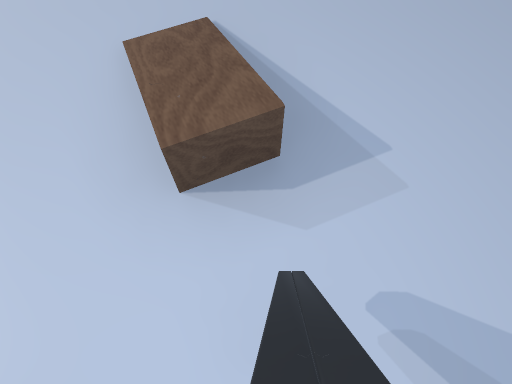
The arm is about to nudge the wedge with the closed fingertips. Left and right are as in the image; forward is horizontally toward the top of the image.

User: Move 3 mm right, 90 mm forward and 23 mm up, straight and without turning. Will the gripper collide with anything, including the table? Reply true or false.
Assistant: false

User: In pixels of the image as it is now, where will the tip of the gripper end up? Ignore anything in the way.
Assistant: [293, 10]

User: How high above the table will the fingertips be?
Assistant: 47 mm

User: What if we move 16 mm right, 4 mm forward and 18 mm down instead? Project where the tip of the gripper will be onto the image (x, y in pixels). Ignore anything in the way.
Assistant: [330, 279]
